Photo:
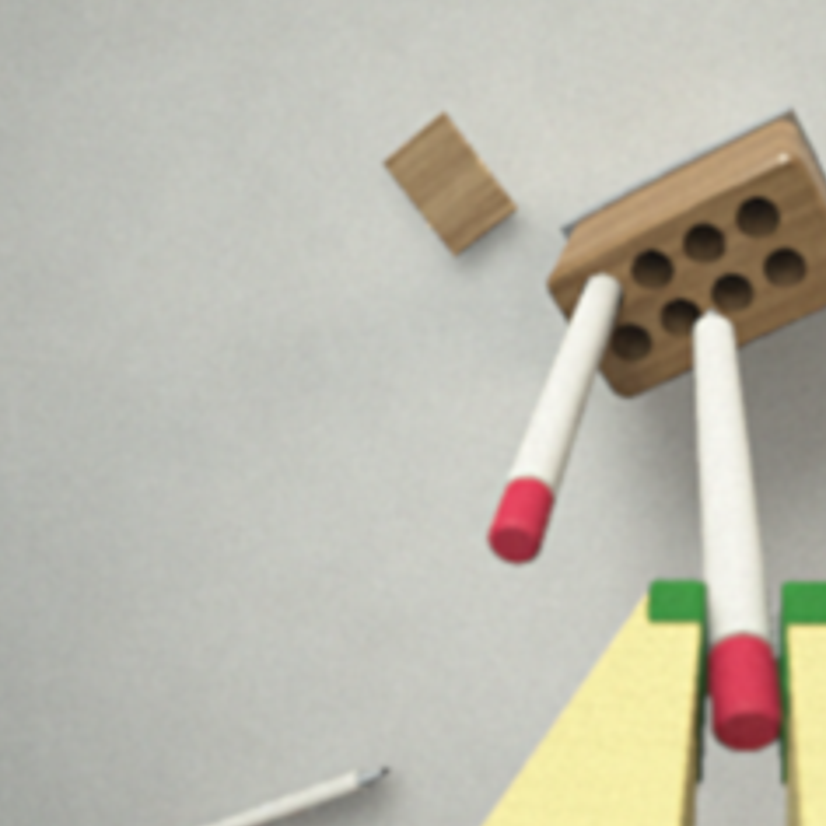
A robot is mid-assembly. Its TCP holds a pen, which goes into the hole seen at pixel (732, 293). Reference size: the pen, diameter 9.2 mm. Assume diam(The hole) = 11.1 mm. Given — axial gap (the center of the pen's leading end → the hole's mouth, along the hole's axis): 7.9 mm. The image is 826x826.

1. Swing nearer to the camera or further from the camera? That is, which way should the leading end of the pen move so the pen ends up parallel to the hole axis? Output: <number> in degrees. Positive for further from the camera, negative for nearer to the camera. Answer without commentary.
-1.3
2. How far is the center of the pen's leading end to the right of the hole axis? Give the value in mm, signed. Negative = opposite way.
-4.8
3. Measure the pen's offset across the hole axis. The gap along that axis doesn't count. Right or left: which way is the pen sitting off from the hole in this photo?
left
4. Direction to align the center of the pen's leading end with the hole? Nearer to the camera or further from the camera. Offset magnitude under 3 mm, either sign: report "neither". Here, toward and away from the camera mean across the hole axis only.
neither
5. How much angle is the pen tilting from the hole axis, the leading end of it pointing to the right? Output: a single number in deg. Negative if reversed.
-3.7
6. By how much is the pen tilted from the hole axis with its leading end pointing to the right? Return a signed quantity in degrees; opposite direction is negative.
-3.7
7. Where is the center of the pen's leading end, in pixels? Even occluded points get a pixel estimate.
[711, 309]
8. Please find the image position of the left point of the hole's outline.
[710, 291]
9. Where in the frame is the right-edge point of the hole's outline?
[754, 294]
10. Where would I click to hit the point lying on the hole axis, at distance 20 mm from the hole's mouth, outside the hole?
[730, 322]
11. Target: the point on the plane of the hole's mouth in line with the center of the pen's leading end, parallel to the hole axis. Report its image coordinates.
[712, 298]
